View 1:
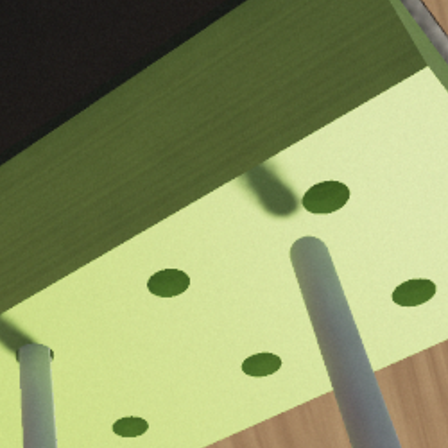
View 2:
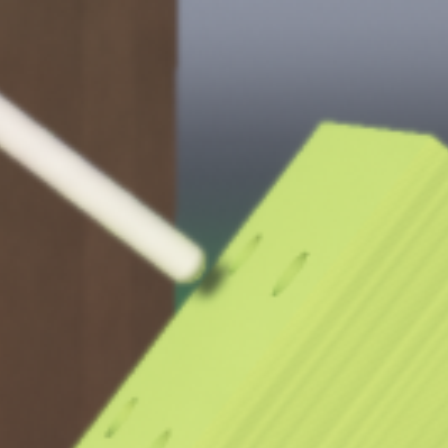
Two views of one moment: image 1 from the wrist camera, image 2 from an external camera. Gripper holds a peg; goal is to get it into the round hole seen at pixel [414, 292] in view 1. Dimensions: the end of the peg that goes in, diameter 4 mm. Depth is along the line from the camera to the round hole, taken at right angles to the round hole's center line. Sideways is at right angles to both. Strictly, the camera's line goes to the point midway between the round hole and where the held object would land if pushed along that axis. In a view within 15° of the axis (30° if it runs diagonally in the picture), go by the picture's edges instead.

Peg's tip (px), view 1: (304, 241)
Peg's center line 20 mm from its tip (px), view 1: (357, 392)
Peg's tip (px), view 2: (201, 274)
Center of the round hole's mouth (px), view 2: (289, 274)
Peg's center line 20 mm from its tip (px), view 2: (42, 153)
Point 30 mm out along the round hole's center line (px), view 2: (31, 73)
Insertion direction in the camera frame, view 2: [0.80, 0.56, 0.20]
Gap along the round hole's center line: 2.7 mm
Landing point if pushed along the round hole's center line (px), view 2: (222, 290)
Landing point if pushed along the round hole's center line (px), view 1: (298, 224)
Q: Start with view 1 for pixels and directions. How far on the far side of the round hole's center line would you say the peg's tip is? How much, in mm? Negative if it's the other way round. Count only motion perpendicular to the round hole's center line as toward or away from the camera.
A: -17.2
